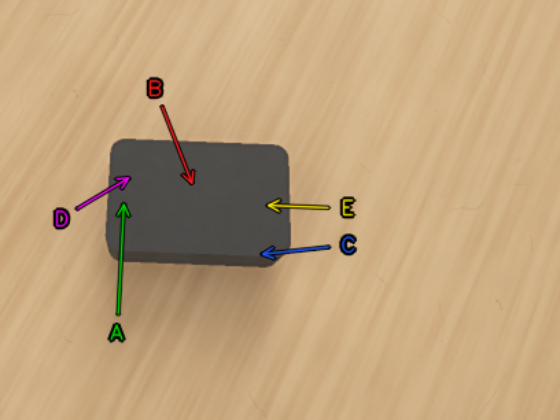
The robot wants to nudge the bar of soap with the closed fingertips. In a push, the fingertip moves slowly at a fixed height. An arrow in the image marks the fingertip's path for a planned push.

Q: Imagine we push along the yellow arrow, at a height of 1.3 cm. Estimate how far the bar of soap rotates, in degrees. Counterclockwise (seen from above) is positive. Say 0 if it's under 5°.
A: 0

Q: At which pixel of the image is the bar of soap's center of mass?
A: (196, 204)

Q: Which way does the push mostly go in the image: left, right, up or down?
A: left
